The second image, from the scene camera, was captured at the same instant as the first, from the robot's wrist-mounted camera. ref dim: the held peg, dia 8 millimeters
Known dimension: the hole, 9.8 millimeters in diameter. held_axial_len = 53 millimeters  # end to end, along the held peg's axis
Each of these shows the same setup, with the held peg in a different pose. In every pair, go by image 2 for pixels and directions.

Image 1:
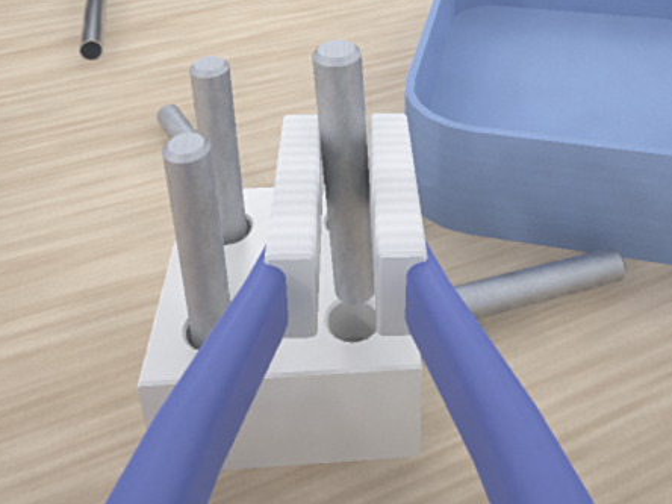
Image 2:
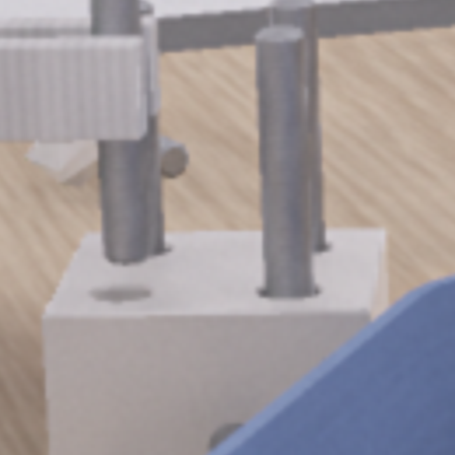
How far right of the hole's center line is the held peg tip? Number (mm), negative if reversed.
1.3
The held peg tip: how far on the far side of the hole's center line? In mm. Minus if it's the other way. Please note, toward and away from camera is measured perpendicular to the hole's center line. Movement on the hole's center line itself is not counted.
-0.9
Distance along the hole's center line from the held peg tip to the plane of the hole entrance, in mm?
5.4 mm

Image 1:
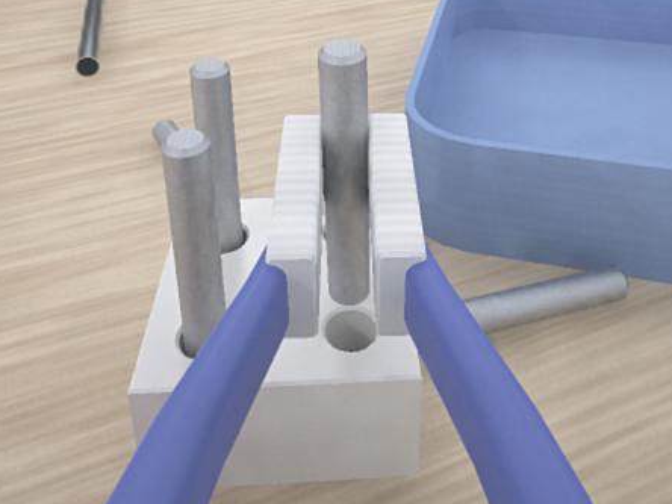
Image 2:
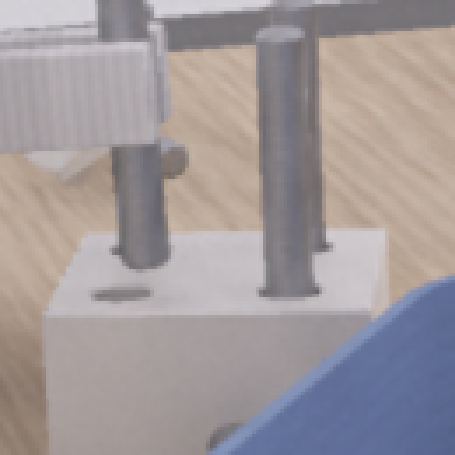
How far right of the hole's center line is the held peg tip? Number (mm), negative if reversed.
4.2
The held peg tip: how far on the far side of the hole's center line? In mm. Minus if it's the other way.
-0.5
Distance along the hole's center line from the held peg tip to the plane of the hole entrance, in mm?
4.3 mm

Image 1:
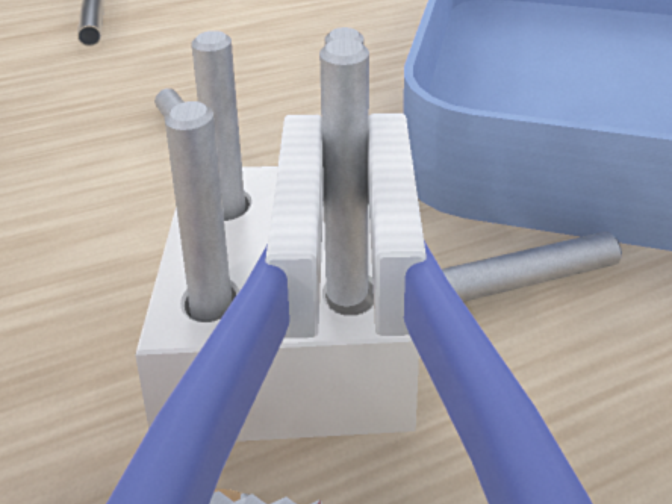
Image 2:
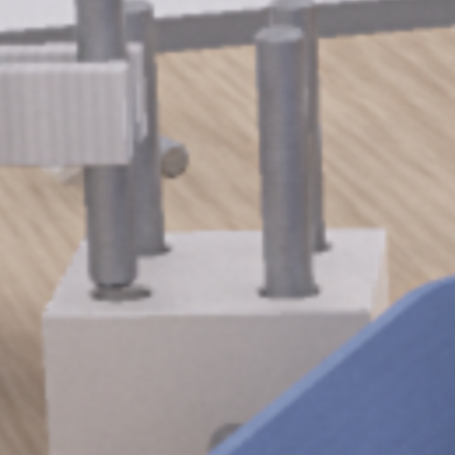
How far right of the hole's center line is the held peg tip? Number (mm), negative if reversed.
-1.3
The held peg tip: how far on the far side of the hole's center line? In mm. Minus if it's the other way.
0.9
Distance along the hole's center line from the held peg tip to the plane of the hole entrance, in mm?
1.2 mm
